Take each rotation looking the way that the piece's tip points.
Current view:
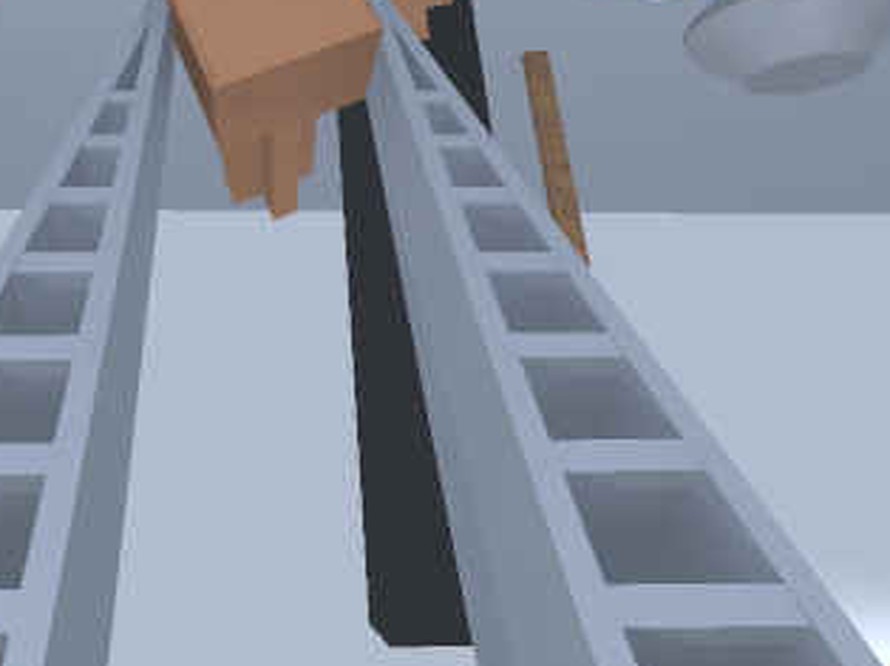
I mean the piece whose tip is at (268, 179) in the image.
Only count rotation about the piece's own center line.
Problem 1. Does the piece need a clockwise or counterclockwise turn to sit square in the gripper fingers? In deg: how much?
Clockwise, 22°
